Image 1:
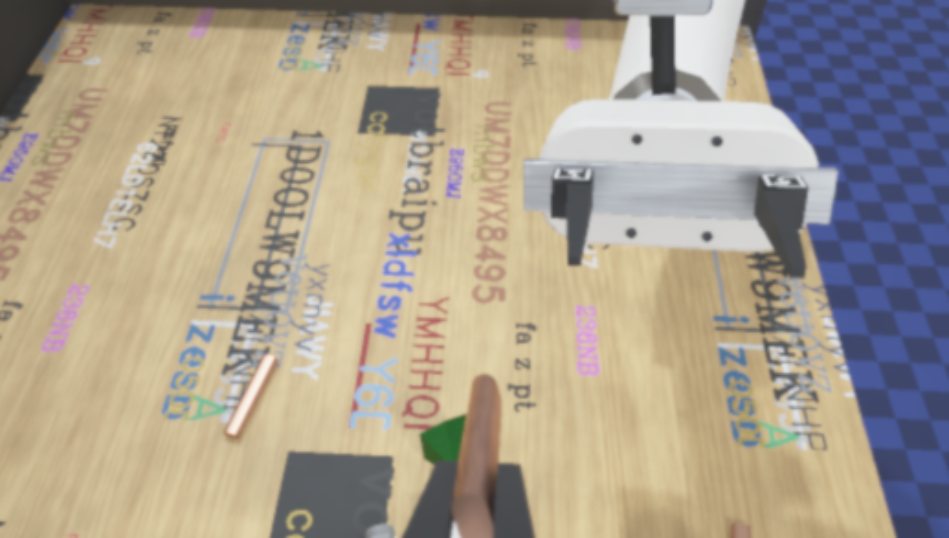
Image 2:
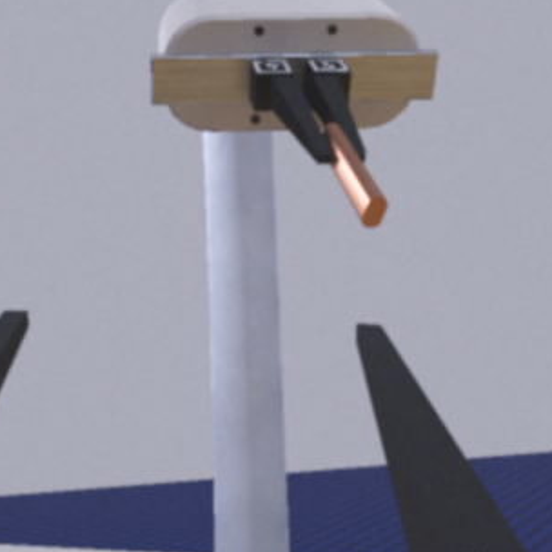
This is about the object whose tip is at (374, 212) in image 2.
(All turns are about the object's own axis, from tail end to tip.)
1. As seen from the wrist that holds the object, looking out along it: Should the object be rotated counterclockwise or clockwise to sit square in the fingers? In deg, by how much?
clockwise, 16.2°
